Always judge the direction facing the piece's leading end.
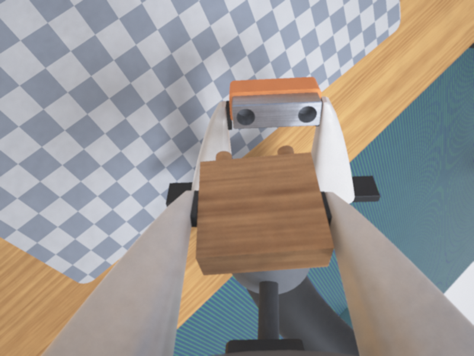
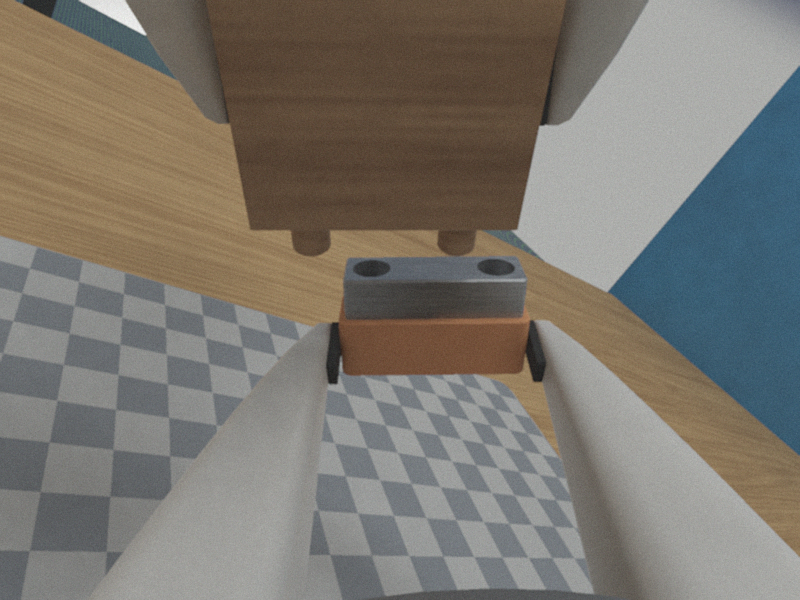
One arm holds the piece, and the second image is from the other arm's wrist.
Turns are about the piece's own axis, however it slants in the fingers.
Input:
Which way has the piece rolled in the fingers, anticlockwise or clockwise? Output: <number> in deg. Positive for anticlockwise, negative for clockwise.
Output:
-5
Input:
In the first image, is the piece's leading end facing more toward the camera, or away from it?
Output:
Away
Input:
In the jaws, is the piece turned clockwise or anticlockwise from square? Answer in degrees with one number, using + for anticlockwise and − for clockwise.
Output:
-5
